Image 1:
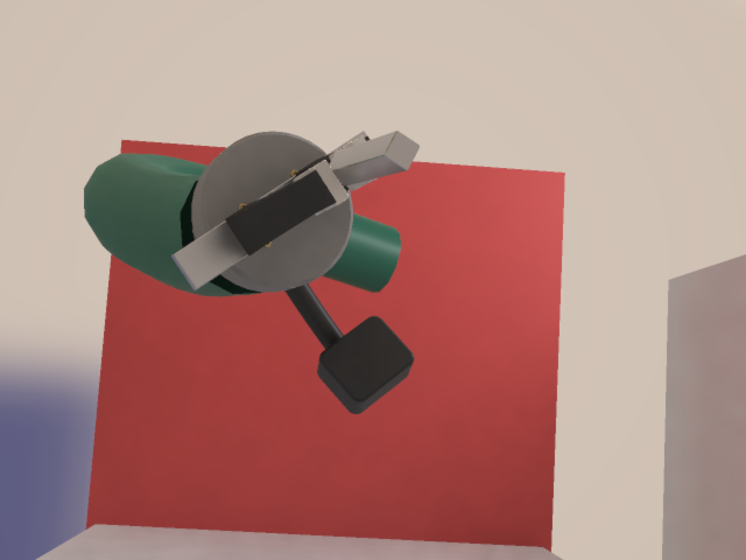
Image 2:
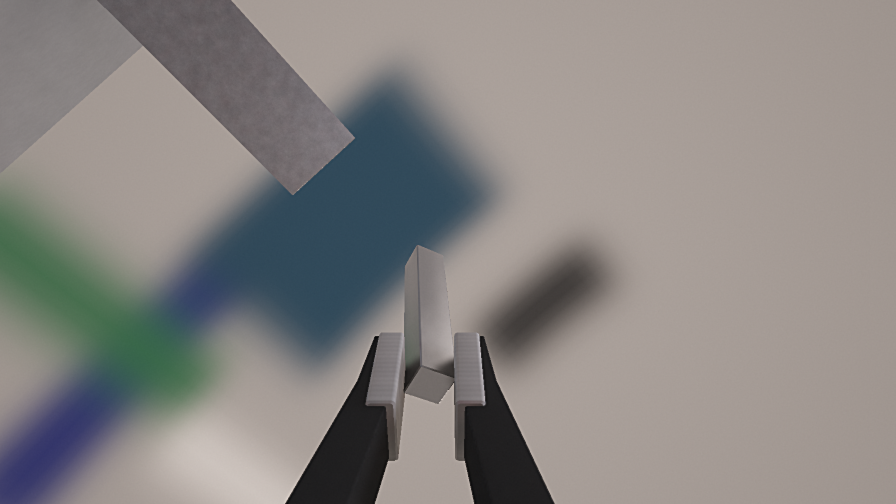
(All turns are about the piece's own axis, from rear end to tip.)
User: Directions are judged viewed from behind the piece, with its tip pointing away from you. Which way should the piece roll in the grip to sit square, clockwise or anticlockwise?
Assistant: anticlockwise

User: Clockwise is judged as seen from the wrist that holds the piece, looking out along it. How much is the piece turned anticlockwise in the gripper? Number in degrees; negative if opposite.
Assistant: -28

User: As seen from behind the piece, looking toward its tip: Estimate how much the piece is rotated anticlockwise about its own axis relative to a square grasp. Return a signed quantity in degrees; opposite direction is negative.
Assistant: -28

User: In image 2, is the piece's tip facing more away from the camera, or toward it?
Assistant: away

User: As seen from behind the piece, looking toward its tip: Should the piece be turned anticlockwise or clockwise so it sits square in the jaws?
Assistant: anticlockwise
